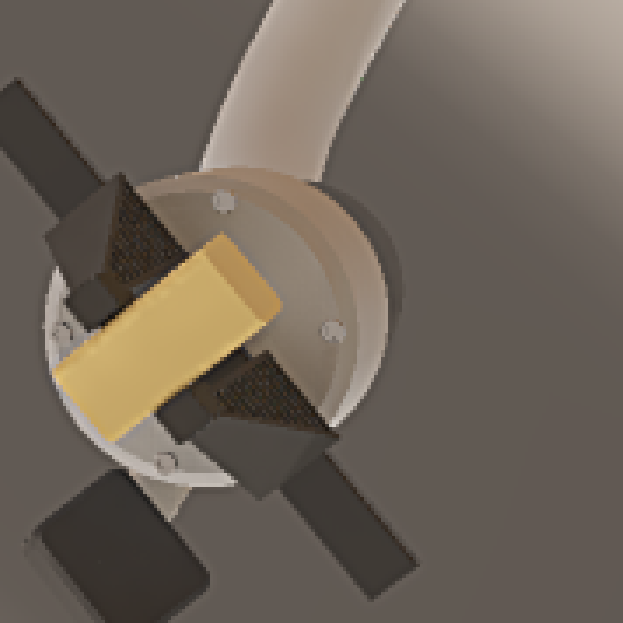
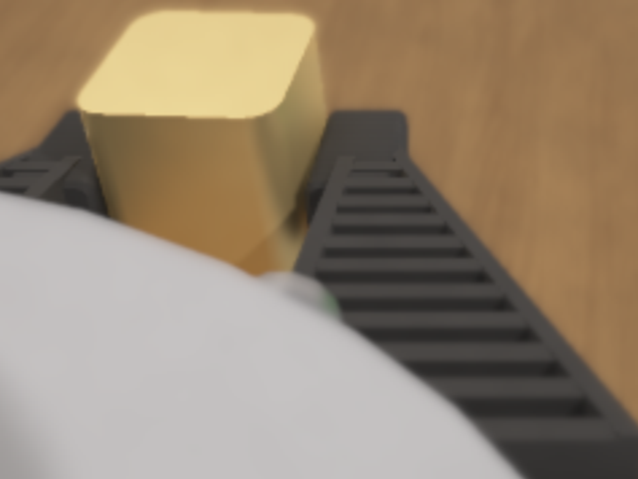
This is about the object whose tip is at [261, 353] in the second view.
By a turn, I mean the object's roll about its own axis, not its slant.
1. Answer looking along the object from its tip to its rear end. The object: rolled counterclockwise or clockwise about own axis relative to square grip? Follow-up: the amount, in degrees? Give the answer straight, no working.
5° counterclockwise
